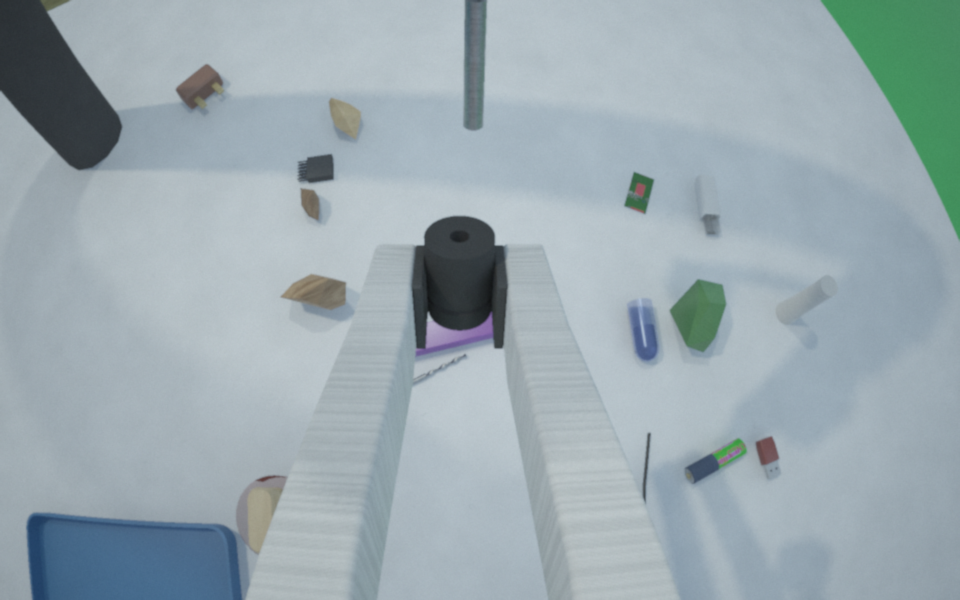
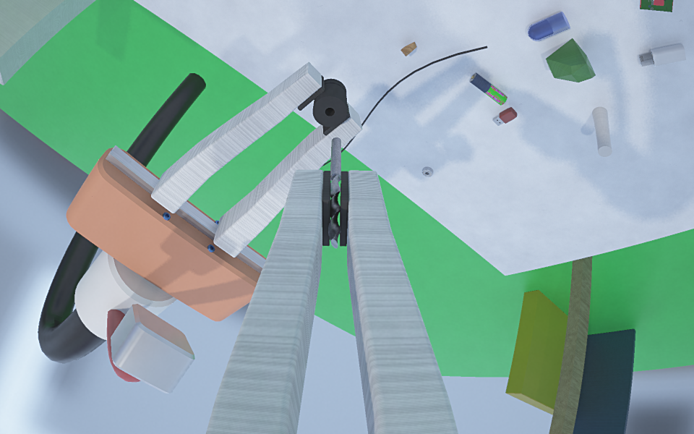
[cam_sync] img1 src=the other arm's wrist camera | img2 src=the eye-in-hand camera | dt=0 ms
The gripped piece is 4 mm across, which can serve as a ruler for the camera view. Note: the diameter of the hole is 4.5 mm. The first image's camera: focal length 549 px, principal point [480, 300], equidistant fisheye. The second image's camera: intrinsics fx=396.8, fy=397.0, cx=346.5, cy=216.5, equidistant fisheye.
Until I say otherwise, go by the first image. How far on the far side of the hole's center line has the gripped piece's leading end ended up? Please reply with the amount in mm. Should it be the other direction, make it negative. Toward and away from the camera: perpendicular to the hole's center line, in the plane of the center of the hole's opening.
2
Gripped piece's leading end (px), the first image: [473, 127]
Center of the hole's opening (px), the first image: [459, 236]
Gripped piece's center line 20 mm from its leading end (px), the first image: [475, 31]
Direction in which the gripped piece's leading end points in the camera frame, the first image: [-0.02, 0.71, 0.70]
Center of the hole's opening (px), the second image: [329, 111]
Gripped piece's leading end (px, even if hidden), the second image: [336, 141]
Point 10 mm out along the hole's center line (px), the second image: [329, 121]
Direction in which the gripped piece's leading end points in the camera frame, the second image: [-0.01, -0.66, 0.75]
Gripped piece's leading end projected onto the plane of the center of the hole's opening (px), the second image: [337, 113]
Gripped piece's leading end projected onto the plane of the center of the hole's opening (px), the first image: [471, 230]

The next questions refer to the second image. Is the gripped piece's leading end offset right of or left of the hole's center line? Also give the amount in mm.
Right, 3 mm
